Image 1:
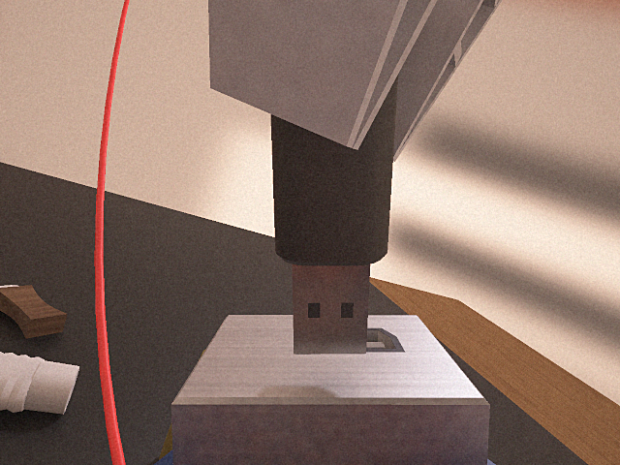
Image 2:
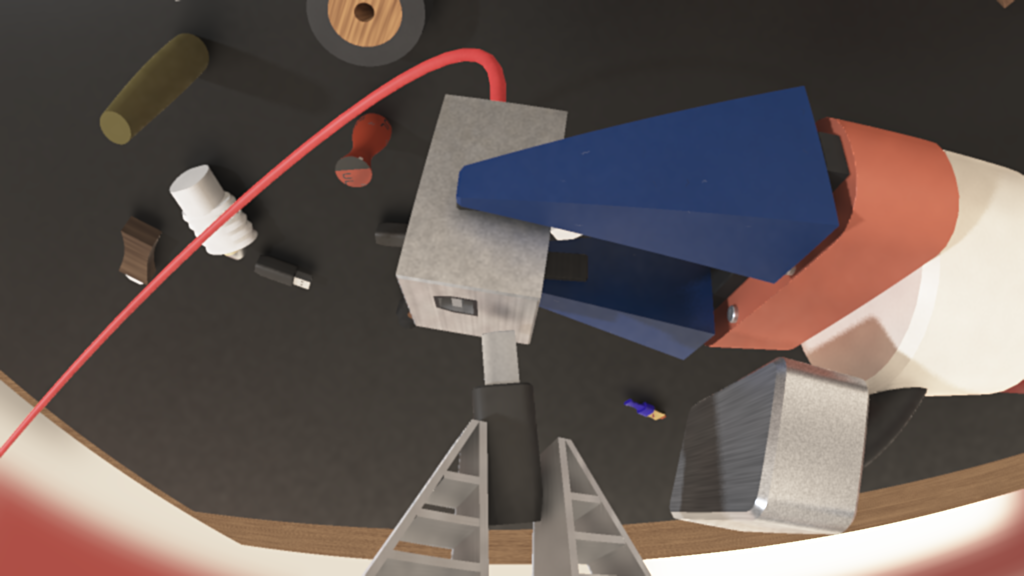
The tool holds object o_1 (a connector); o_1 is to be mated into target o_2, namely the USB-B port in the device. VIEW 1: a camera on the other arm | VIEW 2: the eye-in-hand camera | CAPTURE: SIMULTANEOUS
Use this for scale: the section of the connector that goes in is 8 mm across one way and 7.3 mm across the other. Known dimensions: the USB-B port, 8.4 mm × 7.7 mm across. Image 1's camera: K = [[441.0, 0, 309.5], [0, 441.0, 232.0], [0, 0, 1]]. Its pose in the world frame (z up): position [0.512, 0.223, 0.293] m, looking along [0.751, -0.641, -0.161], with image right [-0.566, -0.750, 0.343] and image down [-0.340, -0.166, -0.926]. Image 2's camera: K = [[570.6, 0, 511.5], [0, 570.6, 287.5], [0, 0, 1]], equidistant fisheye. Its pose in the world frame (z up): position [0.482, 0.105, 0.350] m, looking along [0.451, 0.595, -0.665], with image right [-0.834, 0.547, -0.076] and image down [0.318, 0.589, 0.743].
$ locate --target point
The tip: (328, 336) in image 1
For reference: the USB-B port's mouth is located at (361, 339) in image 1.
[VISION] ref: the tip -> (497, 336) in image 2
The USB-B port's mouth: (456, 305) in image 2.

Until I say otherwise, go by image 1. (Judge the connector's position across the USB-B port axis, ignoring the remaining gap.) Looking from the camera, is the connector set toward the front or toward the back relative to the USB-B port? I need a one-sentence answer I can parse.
It is set toward the front.
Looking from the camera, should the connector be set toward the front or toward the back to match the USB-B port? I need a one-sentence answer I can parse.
It should be set toward the back.
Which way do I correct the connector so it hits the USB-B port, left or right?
right
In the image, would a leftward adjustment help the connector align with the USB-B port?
No
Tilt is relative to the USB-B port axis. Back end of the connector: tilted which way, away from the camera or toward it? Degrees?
Toward the camera, 14°
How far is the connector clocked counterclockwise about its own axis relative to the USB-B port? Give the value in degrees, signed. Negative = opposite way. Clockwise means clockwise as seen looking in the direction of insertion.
0
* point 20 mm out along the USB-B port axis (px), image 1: (363, 197)
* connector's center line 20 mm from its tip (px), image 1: (330, 170)
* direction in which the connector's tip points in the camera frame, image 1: [0.00, 0.94, 0.34]
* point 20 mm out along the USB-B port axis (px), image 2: (438, 393)
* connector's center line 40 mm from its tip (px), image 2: (512, 516)
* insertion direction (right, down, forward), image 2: [0.16, -0.92, 0.37]
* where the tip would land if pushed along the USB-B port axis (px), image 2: (500, 319)
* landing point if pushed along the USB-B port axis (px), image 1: (328, 368)
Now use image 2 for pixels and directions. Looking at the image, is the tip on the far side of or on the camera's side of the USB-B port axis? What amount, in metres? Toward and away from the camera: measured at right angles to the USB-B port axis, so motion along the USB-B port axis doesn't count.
far side, 0.0043 m
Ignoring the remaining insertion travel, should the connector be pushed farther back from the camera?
No.
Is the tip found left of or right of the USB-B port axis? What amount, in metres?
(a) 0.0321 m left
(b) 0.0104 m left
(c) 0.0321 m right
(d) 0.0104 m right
d
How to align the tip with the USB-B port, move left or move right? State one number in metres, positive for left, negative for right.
0.0104
